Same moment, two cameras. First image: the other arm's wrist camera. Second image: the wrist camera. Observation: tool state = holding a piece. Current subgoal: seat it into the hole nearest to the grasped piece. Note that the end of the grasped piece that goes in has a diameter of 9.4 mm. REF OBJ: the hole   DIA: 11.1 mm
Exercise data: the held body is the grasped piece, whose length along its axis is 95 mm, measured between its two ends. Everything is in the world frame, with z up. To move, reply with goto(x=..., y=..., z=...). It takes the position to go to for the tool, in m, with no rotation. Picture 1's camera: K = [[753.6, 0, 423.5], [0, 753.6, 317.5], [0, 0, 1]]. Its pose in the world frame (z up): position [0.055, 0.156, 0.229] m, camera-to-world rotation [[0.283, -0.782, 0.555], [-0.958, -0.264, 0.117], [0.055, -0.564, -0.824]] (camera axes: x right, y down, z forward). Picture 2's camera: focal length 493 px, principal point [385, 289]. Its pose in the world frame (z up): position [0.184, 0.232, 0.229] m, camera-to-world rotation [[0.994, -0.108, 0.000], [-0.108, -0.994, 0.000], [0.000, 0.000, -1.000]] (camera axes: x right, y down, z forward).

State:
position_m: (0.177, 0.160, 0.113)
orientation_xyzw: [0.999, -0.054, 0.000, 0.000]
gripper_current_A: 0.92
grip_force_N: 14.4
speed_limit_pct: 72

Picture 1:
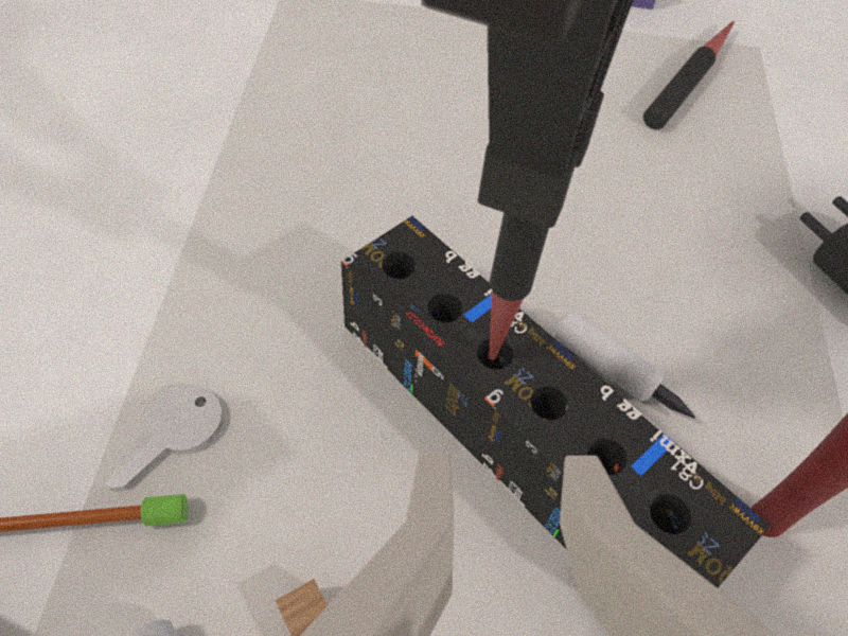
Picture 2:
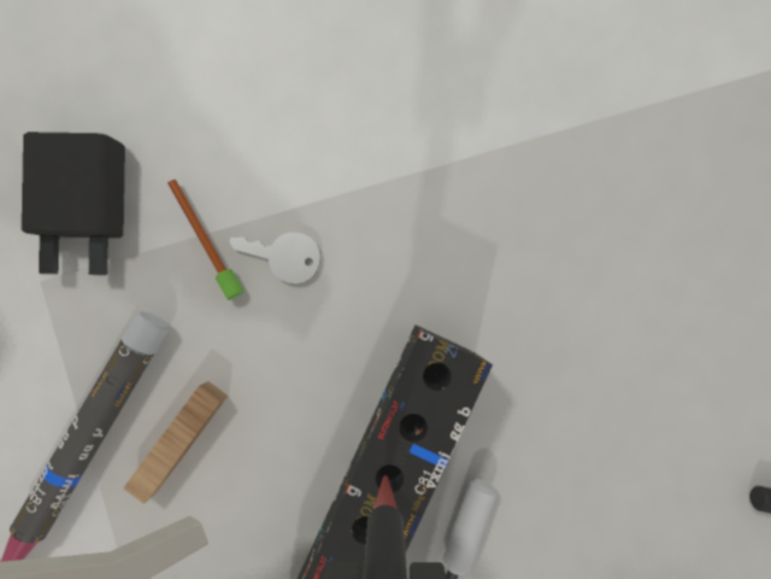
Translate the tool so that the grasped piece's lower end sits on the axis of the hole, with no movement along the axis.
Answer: goto(x=0.179, y=0.159, z=0.113)

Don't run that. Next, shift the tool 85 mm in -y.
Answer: goto(x=0.177, y=0.075, z=0.113)
